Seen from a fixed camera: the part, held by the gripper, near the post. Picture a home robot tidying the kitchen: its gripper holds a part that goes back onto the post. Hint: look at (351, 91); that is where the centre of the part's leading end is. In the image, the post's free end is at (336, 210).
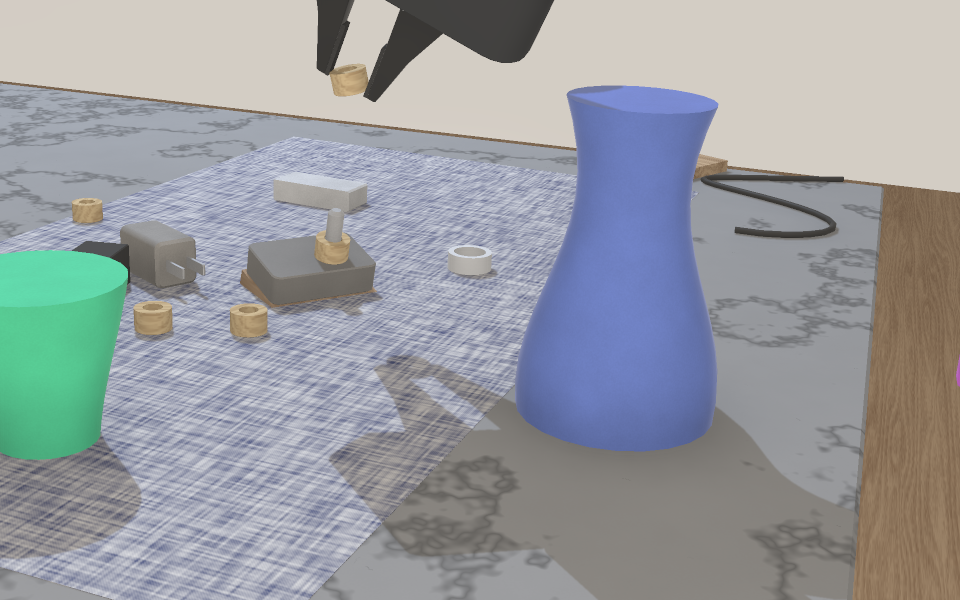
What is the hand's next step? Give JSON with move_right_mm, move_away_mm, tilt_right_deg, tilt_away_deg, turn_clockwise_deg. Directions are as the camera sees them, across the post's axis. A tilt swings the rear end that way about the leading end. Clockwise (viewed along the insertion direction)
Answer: {"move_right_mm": -0.6, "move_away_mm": 2.0, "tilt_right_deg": 18, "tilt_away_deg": -7, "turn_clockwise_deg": 0}
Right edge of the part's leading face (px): (369, 87)
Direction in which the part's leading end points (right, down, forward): [0.16, 0.90, 0.42]
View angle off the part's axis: 76°
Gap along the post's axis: 70.5 mm
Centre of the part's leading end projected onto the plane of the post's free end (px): (337, 211)
